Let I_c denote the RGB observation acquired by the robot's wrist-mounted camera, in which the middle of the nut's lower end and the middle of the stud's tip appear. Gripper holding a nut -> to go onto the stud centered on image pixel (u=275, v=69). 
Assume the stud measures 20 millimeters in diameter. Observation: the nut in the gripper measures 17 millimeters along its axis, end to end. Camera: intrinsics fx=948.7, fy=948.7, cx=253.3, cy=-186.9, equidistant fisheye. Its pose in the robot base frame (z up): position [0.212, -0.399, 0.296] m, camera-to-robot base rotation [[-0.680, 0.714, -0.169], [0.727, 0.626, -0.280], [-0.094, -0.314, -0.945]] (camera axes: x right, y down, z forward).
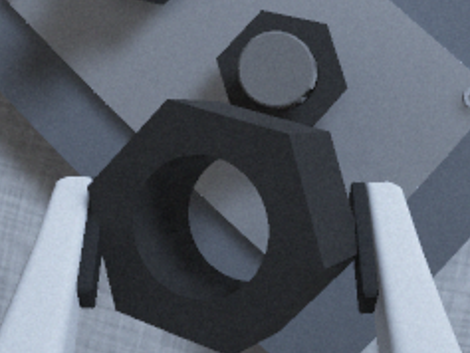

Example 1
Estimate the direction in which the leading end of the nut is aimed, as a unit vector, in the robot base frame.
[-0.21, 0.22, -0.95]

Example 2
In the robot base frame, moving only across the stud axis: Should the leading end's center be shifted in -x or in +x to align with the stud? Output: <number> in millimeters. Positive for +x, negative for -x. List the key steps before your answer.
Move right ≈ -2.6 mm, along [-0.68, 0.73, 0.00]
Move down in the image ≈ -27.5 mm, along [0.73, 0.68, 0.00]
x: -2.6 × -0.68 + -27.5 × 0.73 = -18.3 mm
Answer: -18.3

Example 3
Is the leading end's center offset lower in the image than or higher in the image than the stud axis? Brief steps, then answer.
Leading end at (248, 216), stud at (275, 69)
Gap along the axis ≈ 93.4 mm
Pushed straight on, it lands at (286, 178)
Its miss has a component of 109.1 px down in the image
Scale that way ≈ 3.96 px/mm
Offset = 109.1 / 3.96 = 27.6 mm
Answer: Lower

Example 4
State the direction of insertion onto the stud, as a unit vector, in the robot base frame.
[0.00, 0.00, -1.00]

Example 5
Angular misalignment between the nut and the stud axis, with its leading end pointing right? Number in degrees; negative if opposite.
18

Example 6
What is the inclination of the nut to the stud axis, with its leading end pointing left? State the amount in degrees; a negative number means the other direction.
-18

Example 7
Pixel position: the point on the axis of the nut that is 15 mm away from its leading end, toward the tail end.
(205, 226)

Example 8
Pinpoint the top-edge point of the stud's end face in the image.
(275, 33)

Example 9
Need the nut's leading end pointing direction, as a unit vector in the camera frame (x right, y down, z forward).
[0.39, 0.29, 0.87]

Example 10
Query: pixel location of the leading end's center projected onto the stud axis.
(231, 38)
